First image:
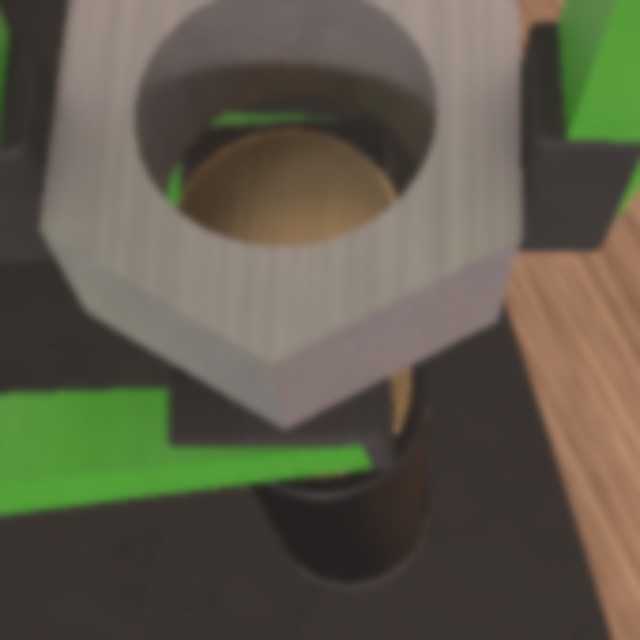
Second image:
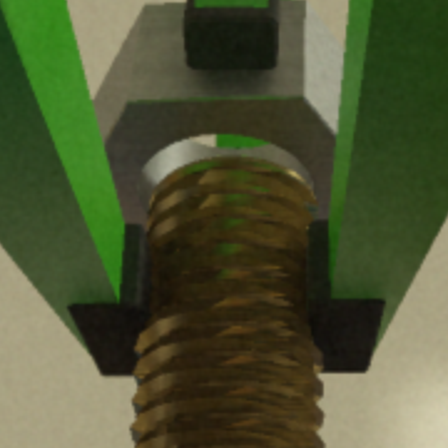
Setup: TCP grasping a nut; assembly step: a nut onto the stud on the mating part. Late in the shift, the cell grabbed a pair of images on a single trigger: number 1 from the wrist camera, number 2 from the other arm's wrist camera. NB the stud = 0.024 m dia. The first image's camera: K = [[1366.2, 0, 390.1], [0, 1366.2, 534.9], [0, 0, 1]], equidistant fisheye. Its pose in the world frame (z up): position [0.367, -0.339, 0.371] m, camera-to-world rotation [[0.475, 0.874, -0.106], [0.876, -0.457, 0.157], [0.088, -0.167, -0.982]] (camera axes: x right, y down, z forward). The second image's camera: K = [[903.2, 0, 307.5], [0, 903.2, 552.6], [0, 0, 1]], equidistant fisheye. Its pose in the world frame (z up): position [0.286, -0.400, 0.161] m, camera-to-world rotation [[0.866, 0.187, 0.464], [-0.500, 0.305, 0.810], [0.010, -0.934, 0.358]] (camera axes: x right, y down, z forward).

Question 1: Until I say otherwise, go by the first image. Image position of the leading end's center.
[295, 206]
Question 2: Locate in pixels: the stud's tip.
[284, 231]
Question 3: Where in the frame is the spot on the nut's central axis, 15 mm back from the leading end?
[288, 136]
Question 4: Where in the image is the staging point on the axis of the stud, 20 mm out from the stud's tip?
[261, 136]
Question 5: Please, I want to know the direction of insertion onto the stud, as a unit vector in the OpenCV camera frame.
[0.02, 0.19, 0.98]
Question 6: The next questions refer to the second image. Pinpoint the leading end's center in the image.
[225, 194]
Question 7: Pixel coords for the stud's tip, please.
[233, 204]
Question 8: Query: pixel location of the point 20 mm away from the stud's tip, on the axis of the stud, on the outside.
[237, 101]
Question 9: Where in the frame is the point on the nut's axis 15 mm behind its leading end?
[231, 119]
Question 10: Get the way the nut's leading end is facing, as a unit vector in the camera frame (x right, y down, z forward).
[-0.01, 0.96, -0.29]
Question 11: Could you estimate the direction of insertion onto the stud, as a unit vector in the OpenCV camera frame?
[0.01, 0.97, -0.25]
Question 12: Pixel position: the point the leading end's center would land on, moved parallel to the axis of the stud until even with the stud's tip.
[225, 210]
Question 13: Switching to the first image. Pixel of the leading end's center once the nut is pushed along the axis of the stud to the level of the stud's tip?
[298, 219]
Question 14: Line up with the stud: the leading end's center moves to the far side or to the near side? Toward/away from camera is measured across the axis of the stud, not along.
near side
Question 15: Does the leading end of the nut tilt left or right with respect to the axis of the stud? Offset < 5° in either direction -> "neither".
neither
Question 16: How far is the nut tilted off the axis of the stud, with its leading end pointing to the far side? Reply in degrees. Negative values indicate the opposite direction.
1.5
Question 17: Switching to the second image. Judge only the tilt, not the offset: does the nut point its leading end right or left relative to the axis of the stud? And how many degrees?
1.2° left
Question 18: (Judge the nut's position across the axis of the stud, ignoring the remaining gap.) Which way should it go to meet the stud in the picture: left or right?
Right
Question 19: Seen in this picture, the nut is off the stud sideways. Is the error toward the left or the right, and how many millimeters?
Toward the left, 1 mm
